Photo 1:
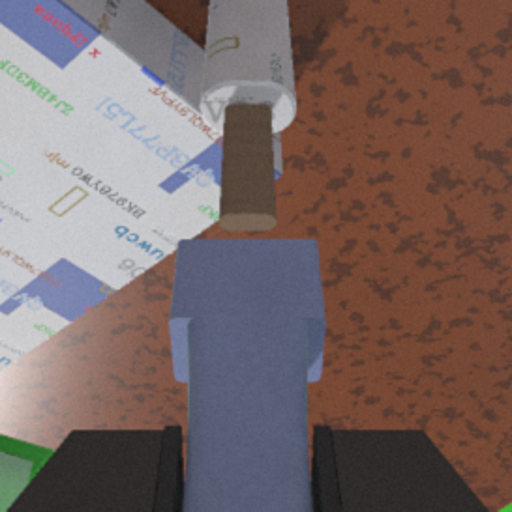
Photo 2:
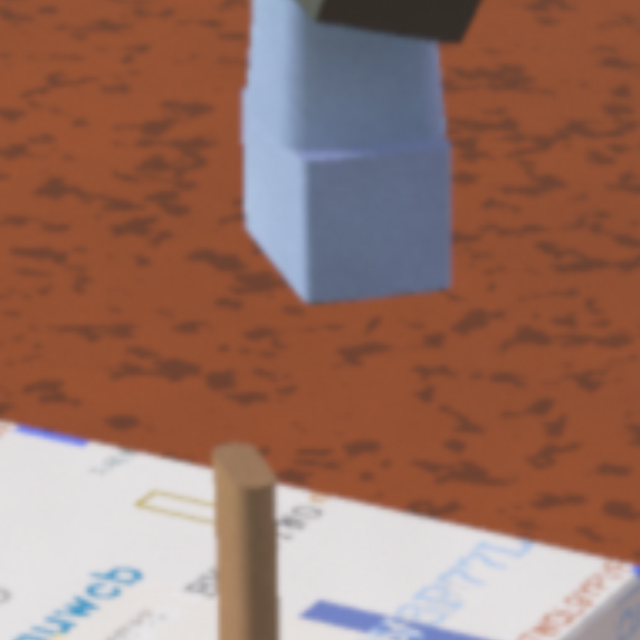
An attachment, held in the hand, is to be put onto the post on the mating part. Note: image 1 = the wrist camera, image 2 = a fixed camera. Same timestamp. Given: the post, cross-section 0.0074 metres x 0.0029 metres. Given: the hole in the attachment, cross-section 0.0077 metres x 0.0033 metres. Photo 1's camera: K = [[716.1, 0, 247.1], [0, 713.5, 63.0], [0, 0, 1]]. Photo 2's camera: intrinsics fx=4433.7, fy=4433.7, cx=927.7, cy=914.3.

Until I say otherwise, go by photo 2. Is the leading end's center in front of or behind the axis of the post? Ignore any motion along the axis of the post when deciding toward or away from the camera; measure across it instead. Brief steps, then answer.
Photo 2: leading end at [347, 259], post at [244, 464]
Photo 1: leading end at [247, 269], post at [247, 222]
Let g be the gap along the axis, d the offset away from photo 2's camera, and s the offset to the right in photo 2
s ≈ 7.0 mm
In photo 2 it looks 13.3 mm out along the axis: 0.91 g + 0.41 d - 0.01 s = 13.3
In photo 1 it looks 0.0 mm across the axis (right is positive): -0.96 d + 0.27 s = 0.0
Solving: g = 13.8 mm, d = 2.0 mm
Answer: Behind
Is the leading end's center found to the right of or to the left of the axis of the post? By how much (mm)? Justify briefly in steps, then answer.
Leading end at [347, 259], post at [244, 464]
Gap along the axis ≈ 13.7 mm
Pushed straight on, it lands at [350, 452]
Its miss has a component of 106.4 px to the right
Scale that way ≈ 15.14 px/mm
Offset = 106.4 / 15.14 = 7.0 mm
Answer: Right, 7.0 mm
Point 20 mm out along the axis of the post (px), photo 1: [246, 363]
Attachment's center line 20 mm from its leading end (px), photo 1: [247, 460]
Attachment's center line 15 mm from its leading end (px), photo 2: [344, 38]
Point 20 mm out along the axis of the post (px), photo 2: [236, 178]
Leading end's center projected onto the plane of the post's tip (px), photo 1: [247, 180]
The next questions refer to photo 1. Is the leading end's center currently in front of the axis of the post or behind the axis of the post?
In front
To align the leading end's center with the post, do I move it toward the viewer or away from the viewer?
Away
